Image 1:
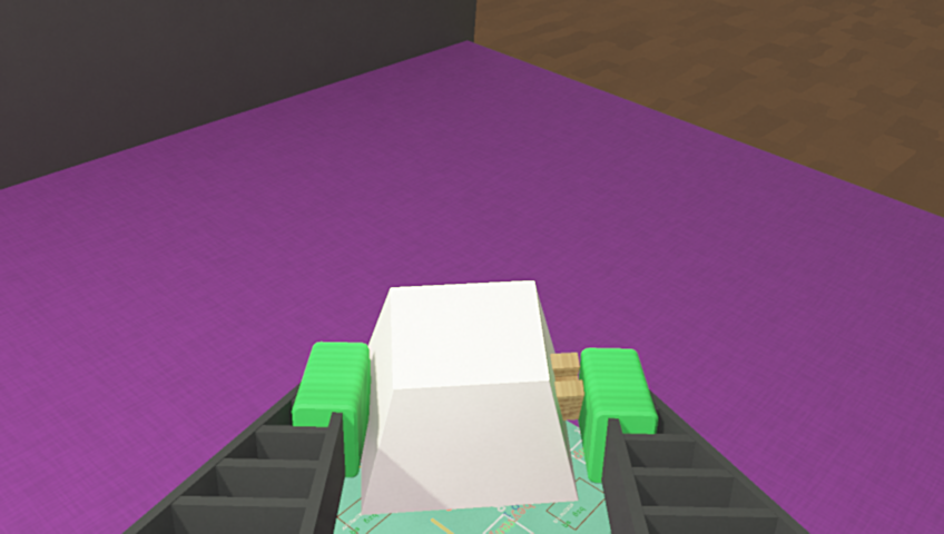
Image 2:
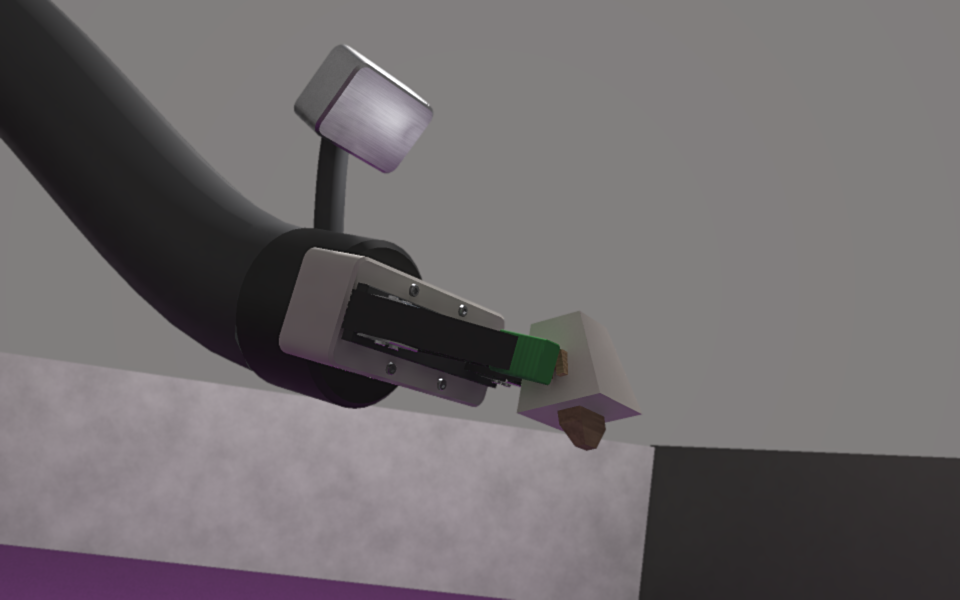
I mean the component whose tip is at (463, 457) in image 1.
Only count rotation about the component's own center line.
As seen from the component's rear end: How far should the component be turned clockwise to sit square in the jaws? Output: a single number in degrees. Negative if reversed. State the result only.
+5
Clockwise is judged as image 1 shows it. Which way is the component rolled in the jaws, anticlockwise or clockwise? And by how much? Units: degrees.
Anticlockwise, 5°
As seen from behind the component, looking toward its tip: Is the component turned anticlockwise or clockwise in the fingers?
Anticlockwise
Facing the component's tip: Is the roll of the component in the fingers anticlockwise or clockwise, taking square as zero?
Clockwise
